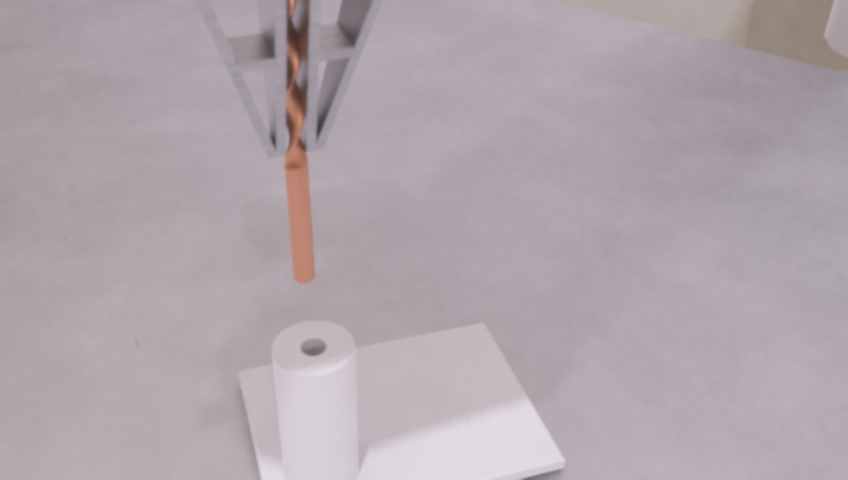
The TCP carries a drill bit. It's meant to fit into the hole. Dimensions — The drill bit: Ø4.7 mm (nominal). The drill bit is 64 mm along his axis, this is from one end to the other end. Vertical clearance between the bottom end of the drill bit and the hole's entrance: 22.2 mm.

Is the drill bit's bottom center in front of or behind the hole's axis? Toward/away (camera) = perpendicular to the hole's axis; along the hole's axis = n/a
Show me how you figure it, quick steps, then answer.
Bottom at [304, 278], hole at [313, 347]
Gap along the axis ≈ 22.2 mm
Pushed straight in, it lands at [309, 354]
Its miss has a component of 6.6 px toward the viewer
Scale that way ≈ 2.84 px/mm
Offset = 6.6 / 2.84 = 2.3 mm
Final answer: In front
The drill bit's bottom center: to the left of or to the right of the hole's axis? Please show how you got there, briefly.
Bottom at [304, 278], hole at [313, 347]
Gap along the axis ≈ 22.2 mm
Pushed straight in, it lands at [309, 354]
Its miss has a component of 4.6 px to the left
Scale that way ≈ 4.29 px/mm
Offset = 4.6 / 4.29 = 1.1 mm
Final answer: Left
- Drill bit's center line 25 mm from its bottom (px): [297, 180]
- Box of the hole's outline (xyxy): [300, 338, 326, 355]
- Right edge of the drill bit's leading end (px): [312, 277]
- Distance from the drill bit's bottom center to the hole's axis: 2.6 mm
